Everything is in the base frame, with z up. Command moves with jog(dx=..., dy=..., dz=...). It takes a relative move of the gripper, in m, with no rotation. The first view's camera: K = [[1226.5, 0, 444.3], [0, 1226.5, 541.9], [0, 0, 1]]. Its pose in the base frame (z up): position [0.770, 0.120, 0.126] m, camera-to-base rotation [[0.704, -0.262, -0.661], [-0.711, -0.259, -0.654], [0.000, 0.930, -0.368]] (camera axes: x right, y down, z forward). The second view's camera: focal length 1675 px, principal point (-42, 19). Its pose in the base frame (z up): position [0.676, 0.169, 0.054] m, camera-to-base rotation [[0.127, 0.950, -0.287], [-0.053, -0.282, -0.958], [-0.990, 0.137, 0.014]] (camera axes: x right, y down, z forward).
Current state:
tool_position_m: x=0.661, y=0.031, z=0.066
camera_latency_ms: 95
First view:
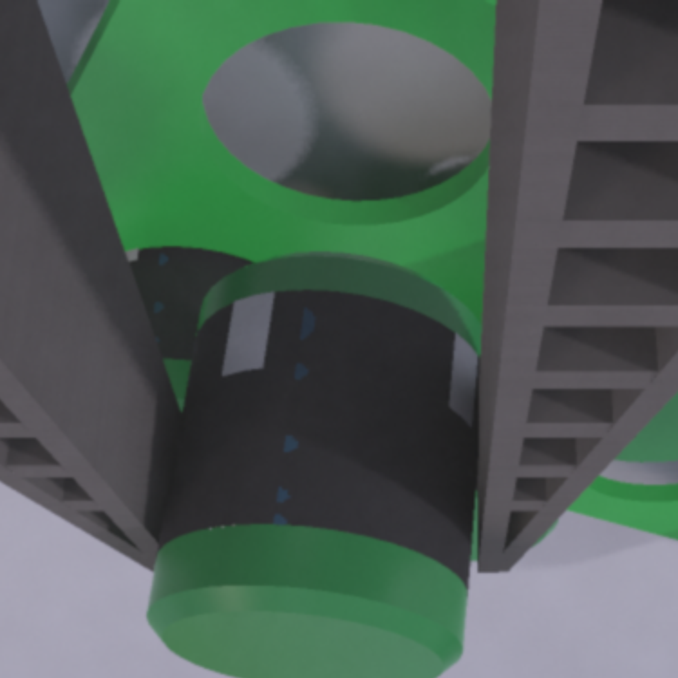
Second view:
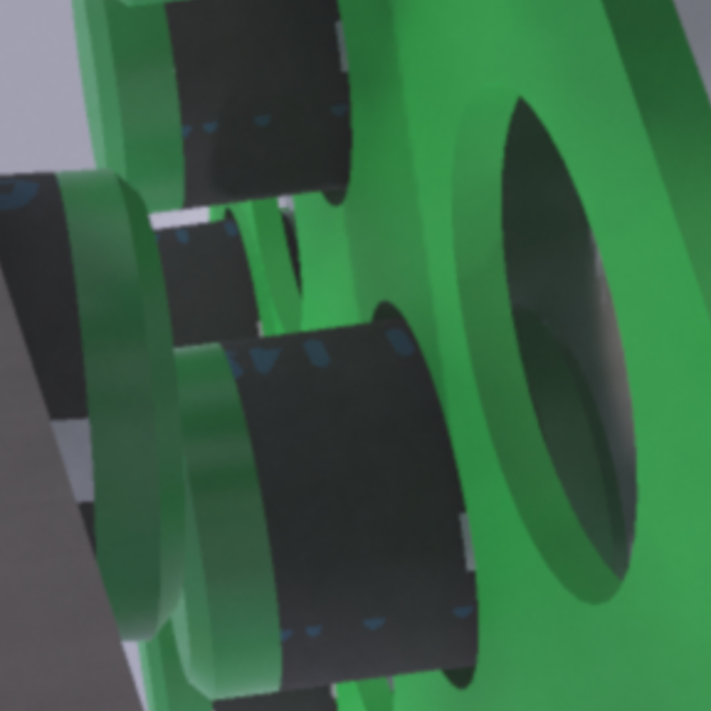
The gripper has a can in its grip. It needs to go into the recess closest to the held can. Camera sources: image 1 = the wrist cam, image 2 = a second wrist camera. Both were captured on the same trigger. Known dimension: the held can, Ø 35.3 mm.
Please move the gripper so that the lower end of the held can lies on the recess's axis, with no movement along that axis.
jog(dx=-0.001, dy=0.000, dz=0.000)
